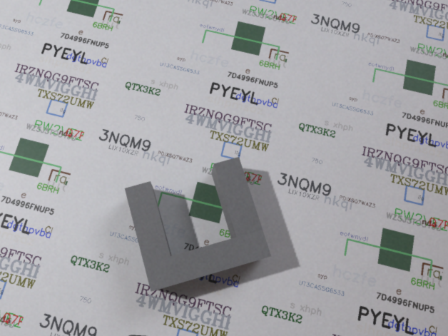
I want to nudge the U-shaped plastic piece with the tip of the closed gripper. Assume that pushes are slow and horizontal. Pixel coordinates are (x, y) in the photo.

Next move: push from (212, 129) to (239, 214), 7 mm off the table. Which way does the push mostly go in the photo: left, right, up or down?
down

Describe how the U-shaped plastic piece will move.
It slides, and turns clockwise by about 25° (seen from above).
